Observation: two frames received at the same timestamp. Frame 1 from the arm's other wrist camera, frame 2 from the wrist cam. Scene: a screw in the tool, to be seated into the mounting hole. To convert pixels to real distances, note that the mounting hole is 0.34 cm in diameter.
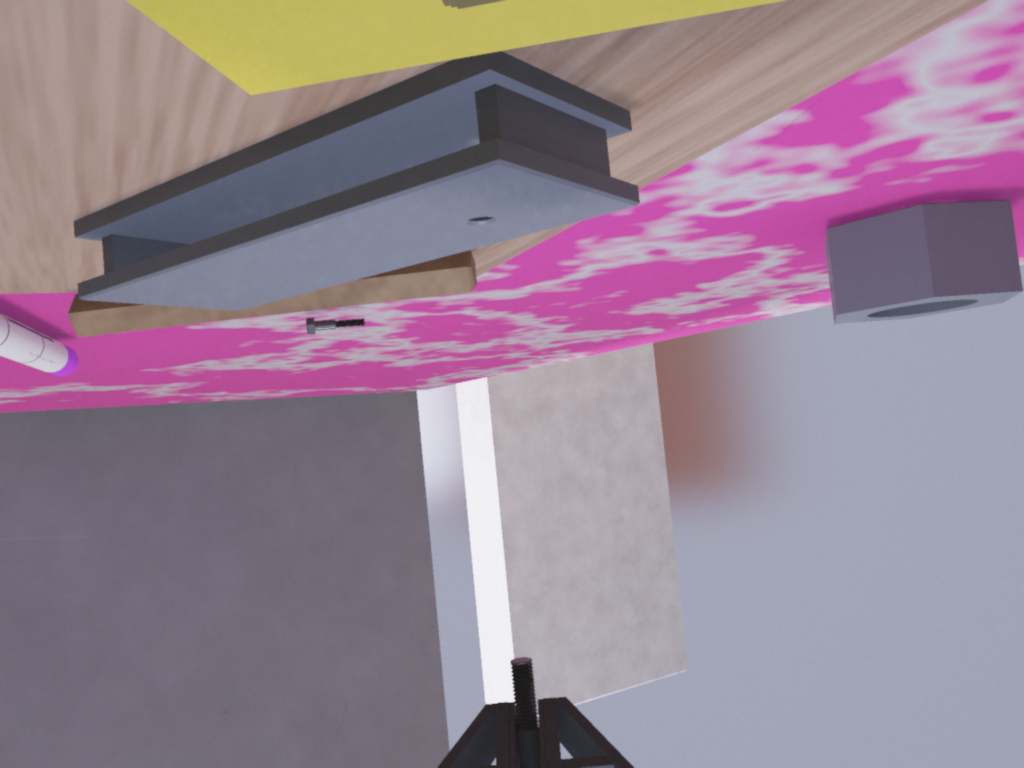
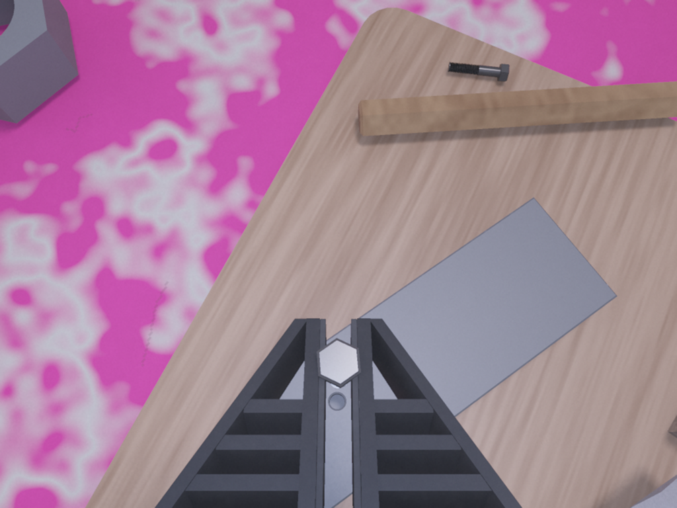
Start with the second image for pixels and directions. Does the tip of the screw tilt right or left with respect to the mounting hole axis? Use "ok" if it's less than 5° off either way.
ok

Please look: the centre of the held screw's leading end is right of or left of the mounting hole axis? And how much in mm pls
0 mm

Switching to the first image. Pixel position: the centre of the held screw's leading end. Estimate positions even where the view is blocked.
[520, 659]

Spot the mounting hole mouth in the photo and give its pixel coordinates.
[481, 220]

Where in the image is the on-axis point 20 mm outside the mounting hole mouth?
[495, 370]

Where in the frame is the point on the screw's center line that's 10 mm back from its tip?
[528, 739]

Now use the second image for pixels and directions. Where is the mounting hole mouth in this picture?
[337, 401]

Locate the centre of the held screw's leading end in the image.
[338, 377]

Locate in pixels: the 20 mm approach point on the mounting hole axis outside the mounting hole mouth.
[336, 394]

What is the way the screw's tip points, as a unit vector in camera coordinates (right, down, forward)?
[0.00, 0.29, 0.96]

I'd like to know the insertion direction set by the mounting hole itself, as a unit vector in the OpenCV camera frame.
[0.00, 0.29, 0.96]

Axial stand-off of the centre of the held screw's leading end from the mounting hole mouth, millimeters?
57 mm

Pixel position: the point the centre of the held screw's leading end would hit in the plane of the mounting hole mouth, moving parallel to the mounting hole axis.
[338, 403]

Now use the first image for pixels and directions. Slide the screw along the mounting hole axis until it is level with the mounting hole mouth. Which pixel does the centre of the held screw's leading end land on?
[478, 220]
